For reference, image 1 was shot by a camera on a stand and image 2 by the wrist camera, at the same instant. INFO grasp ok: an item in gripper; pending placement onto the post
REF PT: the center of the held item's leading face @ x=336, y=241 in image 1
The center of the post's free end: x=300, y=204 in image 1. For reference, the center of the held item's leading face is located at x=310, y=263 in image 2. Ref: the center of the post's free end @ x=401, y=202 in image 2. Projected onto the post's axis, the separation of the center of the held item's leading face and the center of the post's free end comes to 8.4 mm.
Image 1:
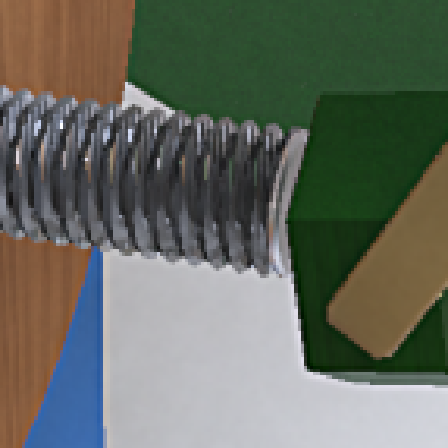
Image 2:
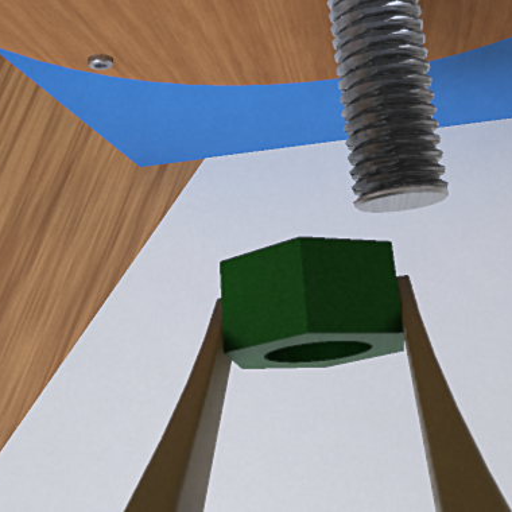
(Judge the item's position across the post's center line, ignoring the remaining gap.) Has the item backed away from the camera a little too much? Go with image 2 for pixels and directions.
No
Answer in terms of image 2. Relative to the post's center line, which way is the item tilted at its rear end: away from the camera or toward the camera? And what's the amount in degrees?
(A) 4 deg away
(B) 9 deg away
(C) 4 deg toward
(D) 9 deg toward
D
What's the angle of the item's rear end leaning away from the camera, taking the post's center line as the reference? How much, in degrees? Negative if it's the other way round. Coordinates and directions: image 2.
-9
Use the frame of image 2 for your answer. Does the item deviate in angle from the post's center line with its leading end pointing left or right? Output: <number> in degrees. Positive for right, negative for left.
+1
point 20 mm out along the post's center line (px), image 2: x=419, y=328
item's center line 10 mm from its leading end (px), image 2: x=316, y=328
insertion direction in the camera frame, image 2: [-0.11, -0.96, 0.26]
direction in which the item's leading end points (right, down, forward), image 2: [-0.09, -0.91, 0.41]
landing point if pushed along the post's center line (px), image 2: x=304, y=211
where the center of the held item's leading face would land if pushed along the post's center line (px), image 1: x=252, y=229
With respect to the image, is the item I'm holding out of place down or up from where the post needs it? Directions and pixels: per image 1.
down
